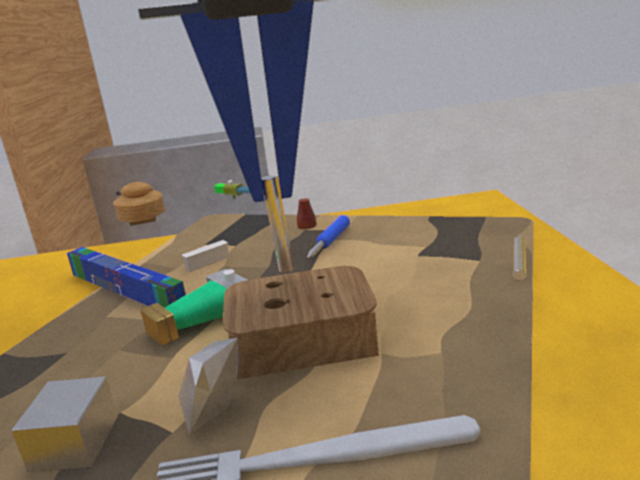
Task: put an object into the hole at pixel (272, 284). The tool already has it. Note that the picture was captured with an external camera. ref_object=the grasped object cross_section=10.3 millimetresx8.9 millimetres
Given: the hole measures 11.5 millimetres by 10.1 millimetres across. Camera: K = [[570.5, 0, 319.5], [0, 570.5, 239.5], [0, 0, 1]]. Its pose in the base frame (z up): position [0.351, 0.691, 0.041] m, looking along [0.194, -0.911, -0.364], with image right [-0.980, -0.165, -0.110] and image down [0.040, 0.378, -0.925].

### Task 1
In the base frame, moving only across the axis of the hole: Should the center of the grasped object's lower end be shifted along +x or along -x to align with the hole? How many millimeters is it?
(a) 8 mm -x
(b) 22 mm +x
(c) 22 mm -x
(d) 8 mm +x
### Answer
d
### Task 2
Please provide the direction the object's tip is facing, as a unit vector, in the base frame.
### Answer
[-0.04, -0.02, -1.00]
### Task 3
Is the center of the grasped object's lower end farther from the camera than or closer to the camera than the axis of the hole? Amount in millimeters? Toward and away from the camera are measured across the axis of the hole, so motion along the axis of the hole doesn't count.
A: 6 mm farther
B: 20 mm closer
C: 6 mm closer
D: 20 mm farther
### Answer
A
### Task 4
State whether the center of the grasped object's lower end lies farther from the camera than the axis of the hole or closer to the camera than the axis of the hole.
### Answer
Farther
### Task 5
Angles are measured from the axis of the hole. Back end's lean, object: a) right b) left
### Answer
b
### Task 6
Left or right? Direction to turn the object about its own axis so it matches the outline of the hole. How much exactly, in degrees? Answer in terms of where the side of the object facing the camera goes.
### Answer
Hard to tell from this view: probably between 18.0° left and 12.0° right. I'd look again from closer, or from another side.
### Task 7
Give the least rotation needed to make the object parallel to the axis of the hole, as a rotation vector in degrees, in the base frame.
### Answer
[1, -2, 0]
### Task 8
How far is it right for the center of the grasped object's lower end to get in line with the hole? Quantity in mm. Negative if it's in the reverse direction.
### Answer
-10
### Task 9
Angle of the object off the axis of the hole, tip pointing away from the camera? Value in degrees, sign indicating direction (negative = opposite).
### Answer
0.6
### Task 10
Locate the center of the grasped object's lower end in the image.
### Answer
[285, 269]
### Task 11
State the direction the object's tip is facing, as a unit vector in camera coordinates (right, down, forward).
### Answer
[0.15, 0.91, 0.38]
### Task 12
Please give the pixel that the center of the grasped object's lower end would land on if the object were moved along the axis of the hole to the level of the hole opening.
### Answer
[287, 278]
